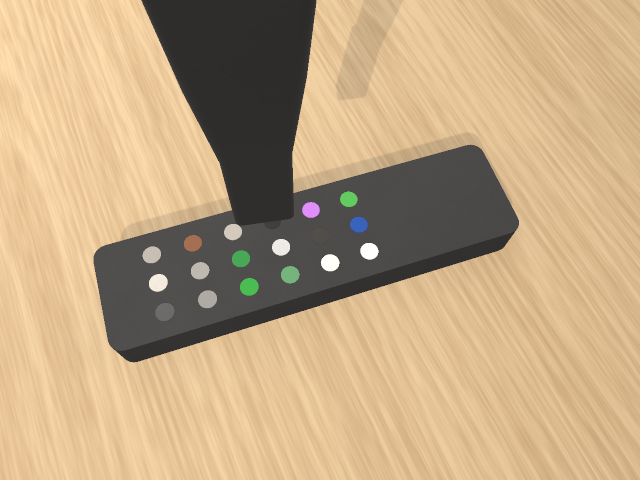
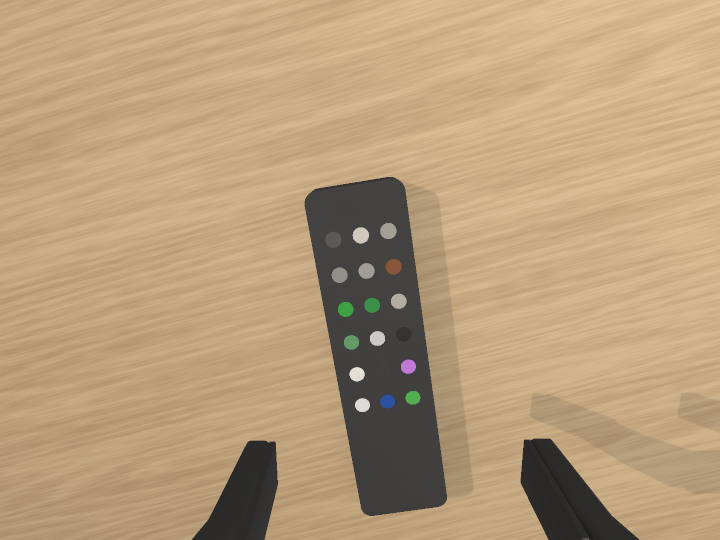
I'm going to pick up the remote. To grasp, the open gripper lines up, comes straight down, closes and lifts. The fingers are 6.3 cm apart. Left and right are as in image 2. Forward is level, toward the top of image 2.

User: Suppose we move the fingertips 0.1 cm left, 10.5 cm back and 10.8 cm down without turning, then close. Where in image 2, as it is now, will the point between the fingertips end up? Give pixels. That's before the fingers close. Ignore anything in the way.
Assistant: [377, 507]

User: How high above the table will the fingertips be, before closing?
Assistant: 0.5 cm

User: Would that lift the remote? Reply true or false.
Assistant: false
